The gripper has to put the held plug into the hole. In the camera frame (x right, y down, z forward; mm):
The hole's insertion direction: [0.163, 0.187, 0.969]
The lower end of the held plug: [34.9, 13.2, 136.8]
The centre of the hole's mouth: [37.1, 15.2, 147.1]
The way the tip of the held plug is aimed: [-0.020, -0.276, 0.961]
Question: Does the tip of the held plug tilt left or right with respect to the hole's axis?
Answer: Left

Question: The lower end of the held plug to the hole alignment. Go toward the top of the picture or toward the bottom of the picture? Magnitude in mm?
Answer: 0.0 mm

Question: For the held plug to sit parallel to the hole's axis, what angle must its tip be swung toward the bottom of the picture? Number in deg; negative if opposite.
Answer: 27

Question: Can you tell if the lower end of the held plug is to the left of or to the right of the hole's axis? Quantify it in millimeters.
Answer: 0.4 mm left
